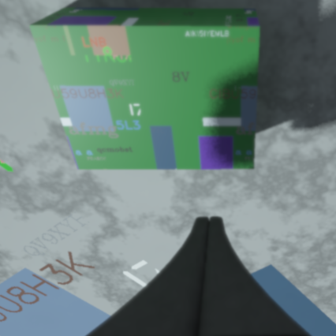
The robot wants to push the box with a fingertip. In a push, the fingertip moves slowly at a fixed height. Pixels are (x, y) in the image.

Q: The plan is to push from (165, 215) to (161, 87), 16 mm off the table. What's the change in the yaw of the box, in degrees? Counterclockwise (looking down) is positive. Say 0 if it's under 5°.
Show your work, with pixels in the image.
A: In the image, it goes mostly up.
The center of mass is at (163, 91). Projected to the push's height, it's at (161, 97).
The push's line passes through the center of mass.
Pushing up, through the center of mass, slides it with almost no turn.
Answer: 0
